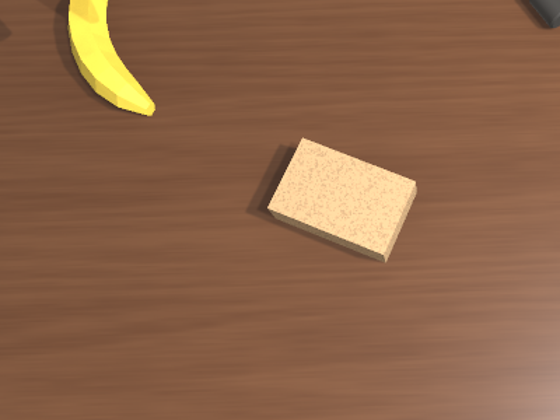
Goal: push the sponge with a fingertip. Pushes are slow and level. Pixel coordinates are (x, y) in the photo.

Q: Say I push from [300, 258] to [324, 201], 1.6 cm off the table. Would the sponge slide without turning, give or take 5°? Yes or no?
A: No
